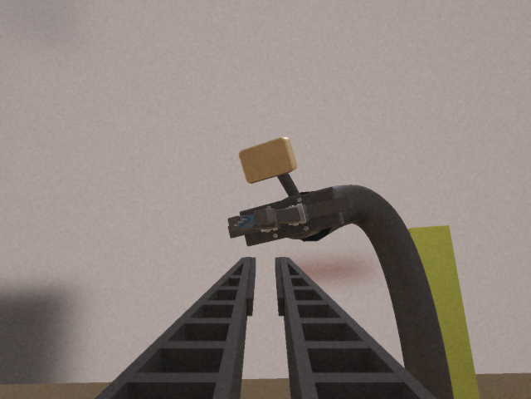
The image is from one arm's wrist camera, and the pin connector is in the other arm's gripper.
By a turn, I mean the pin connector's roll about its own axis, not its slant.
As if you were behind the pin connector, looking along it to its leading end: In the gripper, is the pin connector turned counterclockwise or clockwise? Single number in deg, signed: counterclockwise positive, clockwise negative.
-19.6
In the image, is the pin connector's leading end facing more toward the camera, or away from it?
toward
